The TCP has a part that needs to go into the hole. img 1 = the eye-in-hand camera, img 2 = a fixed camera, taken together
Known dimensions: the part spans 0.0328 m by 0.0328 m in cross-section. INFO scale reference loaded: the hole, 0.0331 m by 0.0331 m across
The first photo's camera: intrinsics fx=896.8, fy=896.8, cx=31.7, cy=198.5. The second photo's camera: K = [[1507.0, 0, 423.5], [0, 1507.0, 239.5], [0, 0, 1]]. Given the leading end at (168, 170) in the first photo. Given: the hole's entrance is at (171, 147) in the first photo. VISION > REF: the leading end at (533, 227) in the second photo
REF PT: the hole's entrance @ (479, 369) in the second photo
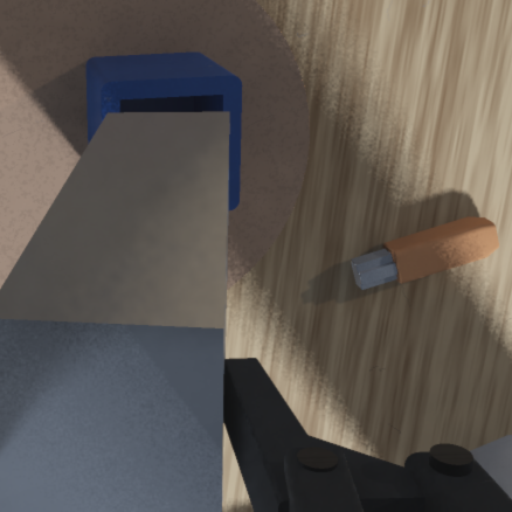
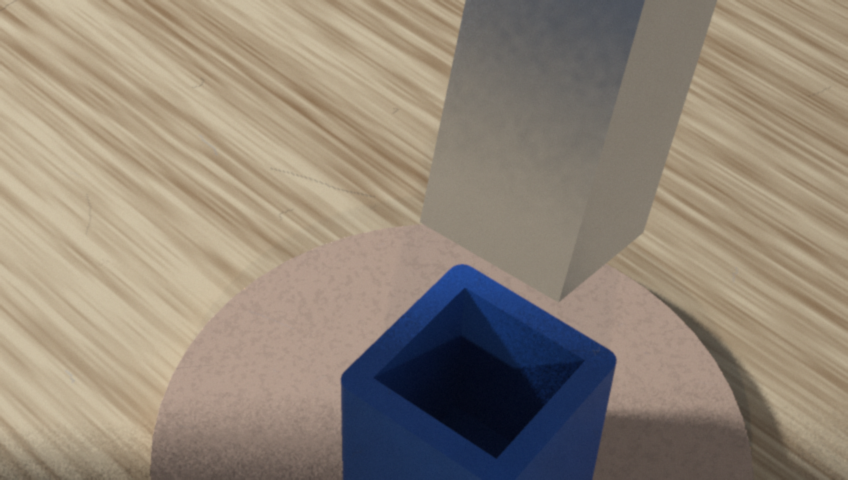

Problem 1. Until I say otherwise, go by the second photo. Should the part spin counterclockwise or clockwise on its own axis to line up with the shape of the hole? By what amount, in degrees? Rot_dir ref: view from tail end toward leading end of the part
0 deg

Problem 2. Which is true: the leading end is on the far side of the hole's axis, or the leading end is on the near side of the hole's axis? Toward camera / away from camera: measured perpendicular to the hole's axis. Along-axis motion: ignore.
Far side

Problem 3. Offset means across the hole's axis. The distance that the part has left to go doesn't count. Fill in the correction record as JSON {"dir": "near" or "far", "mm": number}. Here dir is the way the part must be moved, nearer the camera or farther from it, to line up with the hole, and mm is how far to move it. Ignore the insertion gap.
{"dir": "near", "mm": 5.0}

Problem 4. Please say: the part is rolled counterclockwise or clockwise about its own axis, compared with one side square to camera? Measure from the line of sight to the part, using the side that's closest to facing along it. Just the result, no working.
Clockwise

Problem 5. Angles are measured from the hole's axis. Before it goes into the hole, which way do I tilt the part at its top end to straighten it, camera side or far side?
Camera side

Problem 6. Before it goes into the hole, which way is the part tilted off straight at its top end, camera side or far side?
Far side

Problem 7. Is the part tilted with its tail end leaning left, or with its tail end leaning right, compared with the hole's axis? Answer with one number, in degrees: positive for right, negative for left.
+7

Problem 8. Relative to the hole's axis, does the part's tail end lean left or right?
Right
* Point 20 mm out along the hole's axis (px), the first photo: (183, 163)
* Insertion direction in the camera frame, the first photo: [-0.03, -0.29, 0.96]
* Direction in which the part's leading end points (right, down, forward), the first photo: [0.21, -0.31, 0.93]
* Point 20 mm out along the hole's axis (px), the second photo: (485, 311)
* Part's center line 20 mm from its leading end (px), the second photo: (555, 144)
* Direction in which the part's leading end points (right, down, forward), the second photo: [-0.17, 0.79, 0.59]
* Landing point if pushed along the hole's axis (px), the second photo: (517, 355)
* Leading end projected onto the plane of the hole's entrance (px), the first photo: (145, 136)

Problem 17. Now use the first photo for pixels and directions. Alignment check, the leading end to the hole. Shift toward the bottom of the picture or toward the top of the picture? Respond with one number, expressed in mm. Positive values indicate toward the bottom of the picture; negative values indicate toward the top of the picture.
+3.7
